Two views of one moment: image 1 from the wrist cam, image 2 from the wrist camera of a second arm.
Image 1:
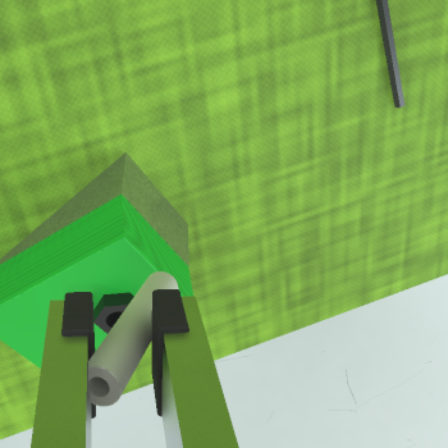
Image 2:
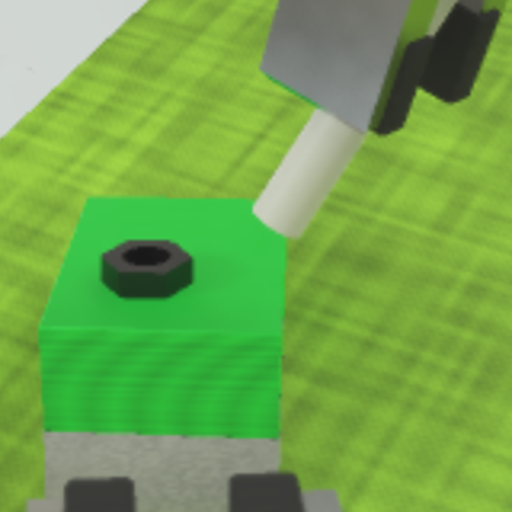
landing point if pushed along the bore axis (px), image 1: (155, 237)
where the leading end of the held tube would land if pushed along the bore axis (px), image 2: (274, 331)
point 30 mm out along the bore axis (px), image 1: (122, 390)
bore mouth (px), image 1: (119, 320)
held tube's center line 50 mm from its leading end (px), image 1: (106, 374)
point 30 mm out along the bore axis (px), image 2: (143, 117)
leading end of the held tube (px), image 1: (161, 286)
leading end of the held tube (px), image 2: (276, 222)
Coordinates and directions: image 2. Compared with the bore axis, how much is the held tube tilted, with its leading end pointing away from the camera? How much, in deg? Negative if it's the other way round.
-2
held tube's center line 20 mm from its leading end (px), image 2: (337, 129)
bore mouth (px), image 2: (146, 256)
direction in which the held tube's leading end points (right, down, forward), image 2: [-0.49, 0.78, 0.38]
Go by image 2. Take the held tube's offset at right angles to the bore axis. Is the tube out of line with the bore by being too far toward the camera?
Yes
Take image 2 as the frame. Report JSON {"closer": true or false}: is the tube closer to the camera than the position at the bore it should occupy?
{"closer": true}
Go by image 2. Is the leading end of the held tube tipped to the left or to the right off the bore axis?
left
